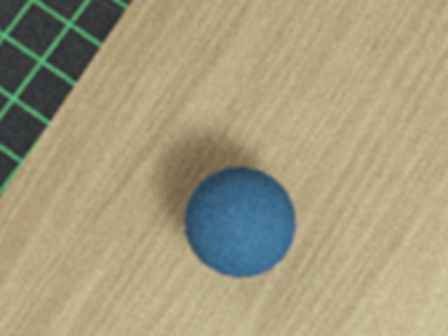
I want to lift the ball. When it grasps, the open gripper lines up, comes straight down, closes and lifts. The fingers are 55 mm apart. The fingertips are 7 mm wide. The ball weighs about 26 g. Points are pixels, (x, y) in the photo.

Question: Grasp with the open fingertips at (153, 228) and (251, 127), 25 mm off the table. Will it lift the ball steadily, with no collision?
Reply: No.
